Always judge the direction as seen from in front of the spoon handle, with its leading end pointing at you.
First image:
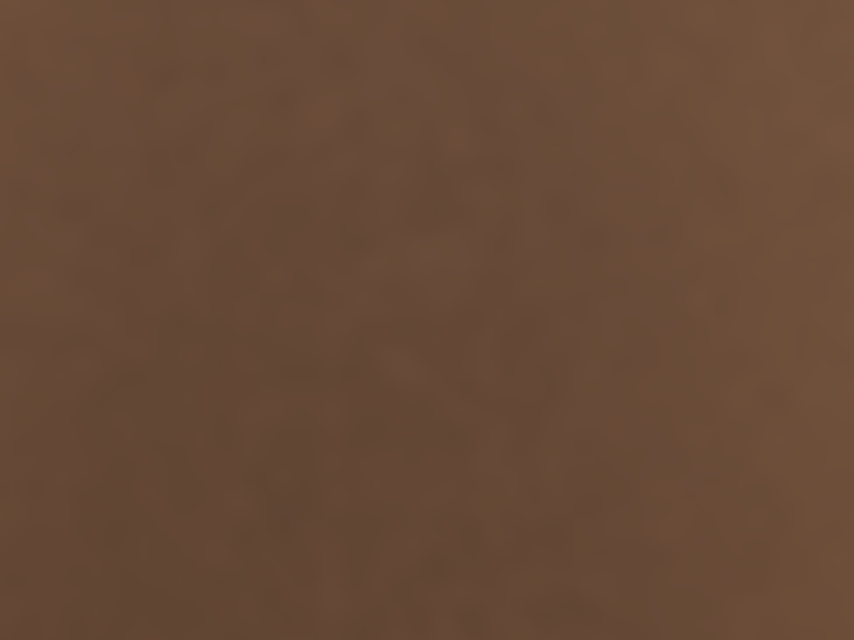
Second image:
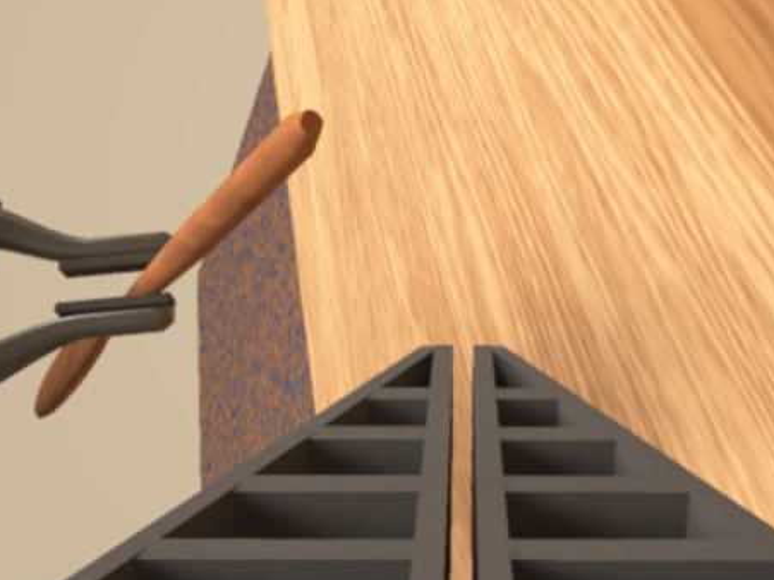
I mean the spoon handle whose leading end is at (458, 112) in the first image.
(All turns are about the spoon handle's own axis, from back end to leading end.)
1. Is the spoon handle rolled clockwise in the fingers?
Yes

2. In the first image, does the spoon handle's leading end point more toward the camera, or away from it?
Away

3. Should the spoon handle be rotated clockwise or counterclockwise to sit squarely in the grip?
Counterclockwise
